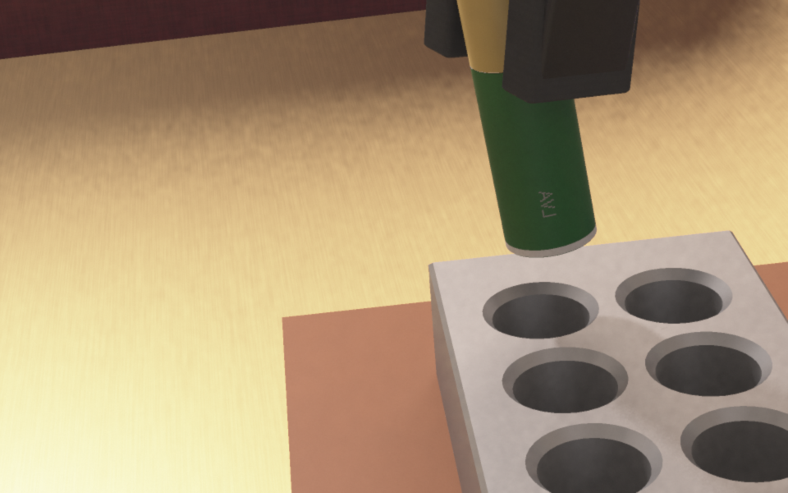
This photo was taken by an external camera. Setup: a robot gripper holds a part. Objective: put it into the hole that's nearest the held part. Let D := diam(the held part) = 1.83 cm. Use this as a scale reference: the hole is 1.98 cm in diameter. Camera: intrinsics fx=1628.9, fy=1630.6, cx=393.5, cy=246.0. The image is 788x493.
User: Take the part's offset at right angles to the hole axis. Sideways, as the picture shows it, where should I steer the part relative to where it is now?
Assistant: Further left
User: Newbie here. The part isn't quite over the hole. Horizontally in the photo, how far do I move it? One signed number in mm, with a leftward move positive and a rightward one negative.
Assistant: +2.7 mm
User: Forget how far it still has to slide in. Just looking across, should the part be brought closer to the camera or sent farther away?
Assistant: closer
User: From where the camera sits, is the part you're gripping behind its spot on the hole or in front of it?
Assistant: Behind
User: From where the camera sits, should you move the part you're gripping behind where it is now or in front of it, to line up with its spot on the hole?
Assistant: In front
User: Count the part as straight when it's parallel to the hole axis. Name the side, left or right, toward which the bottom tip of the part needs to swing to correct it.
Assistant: left
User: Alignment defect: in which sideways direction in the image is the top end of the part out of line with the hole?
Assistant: Left
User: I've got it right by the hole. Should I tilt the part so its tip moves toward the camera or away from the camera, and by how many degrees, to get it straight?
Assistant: Tip away from the camera, 2°
